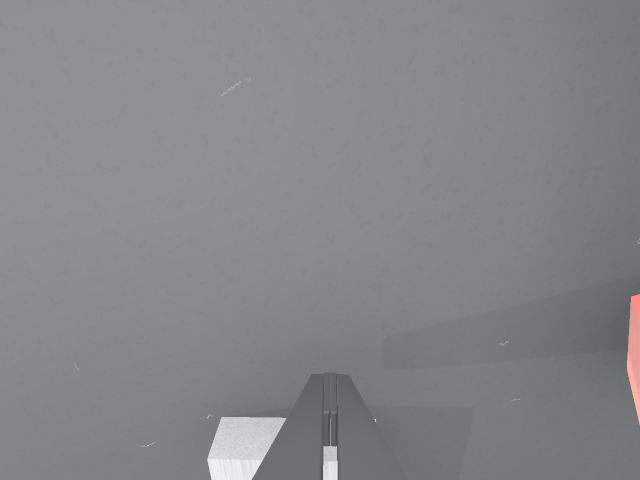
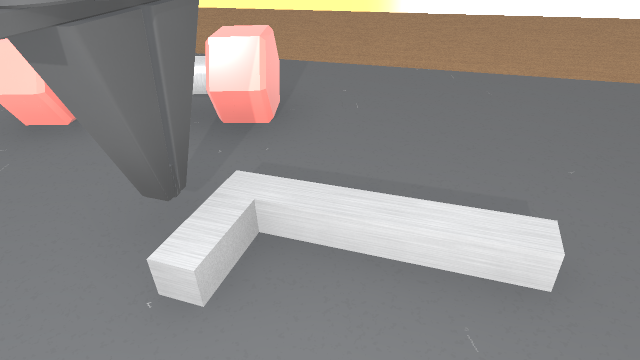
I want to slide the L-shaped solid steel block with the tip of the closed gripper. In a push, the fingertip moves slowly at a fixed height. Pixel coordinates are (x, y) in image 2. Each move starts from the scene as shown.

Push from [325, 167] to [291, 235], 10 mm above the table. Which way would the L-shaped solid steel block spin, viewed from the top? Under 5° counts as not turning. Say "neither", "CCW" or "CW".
CCW

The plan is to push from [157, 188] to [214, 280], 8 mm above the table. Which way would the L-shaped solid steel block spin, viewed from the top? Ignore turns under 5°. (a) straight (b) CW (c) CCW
c

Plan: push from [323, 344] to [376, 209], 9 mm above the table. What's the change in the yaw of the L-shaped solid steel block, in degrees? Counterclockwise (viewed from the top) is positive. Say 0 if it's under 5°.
14

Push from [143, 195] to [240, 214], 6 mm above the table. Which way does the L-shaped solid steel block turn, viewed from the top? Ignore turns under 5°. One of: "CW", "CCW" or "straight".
straight

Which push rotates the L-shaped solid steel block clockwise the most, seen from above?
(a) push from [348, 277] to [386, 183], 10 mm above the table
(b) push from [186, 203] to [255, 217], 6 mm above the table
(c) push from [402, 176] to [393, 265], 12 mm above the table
(c)

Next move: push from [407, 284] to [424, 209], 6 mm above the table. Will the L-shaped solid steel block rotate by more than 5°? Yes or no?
Yes

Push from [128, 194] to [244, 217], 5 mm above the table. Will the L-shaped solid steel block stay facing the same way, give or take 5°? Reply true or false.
true

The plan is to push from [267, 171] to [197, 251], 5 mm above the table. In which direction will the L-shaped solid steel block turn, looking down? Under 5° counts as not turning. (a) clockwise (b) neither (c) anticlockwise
c

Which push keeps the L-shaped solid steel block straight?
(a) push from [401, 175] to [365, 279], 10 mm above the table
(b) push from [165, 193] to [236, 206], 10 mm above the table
(b)
